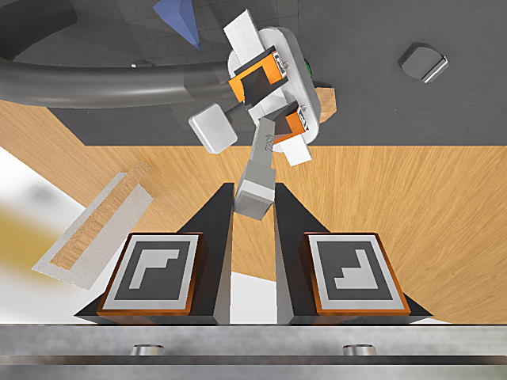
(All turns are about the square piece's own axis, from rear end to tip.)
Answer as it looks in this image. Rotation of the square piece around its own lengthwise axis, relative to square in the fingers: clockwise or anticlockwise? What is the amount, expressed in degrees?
Clockwise, 21 degrees

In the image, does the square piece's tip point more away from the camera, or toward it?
Away
